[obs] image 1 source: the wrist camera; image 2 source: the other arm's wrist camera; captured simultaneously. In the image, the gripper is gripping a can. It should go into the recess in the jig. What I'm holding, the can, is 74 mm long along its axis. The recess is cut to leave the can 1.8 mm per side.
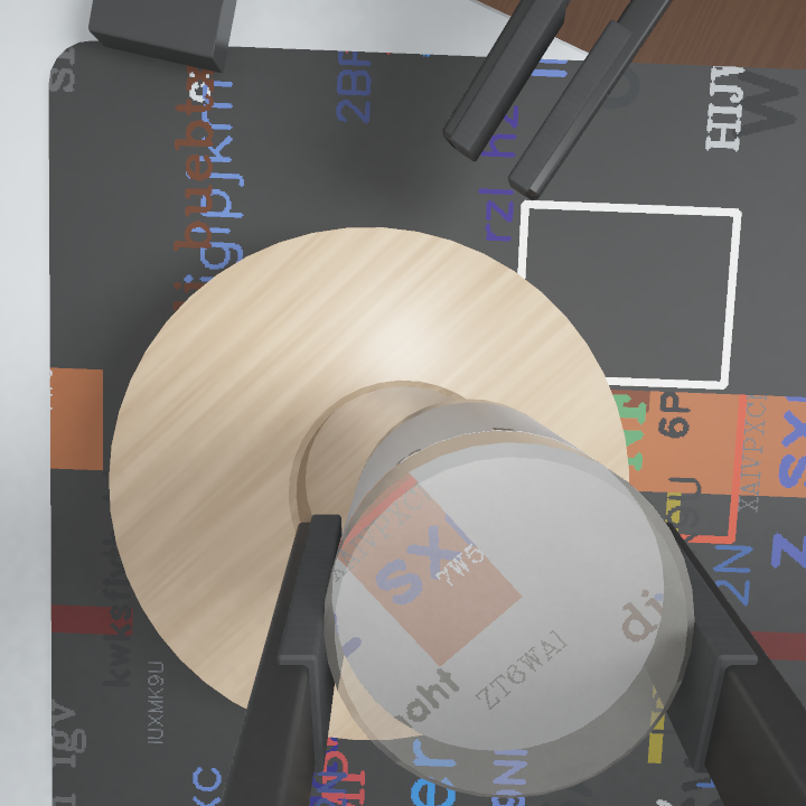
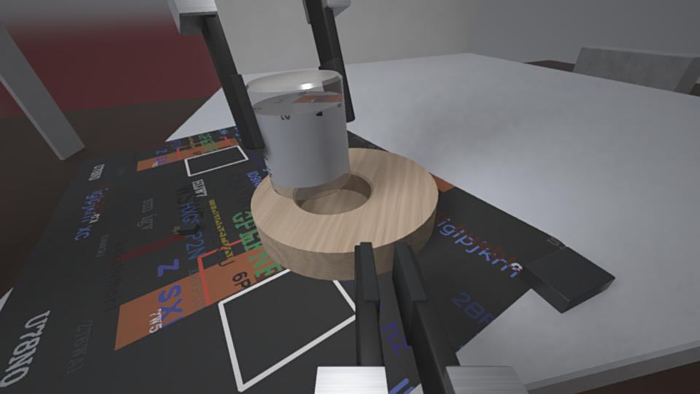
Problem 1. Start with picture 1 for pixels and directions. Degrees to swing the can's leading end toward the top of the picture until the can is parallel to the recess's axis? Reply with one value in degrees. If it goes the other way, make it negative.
-1

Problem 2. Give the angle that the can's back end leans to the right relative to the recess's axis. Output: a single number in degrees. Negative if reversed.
0
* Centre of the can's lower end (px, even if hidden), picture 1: x=466, y=509
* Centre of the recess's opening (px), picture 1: x=403, y=495
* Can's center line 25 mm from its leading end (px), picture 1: x=477, y=537
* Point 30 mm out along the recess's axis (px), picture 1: x=403, y=521
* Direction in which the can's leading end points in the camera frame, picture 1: [0.00, -0.11, 0.99]
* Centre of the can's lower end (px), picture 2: x=312, y=179
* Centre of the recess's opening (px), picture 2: x=333, y=189
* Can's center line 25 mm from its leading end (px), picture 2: x=306, y=149
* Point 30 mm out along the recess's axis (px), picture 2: x=329, y=157
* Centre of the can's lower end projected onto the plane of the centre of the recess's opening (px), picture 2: x=315, y=197
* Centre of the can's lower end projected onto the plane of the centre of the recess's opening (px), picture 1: x=461, y=495

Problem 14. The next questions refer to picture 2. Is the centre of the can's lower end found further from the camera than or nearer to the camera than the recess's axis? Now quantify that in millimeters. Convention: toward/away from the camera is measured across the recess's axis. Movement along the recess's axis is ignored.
7.3 mm nearer

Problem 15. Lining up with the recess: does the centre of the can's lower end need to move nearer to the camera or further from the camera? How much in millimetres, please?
7.3 mm further
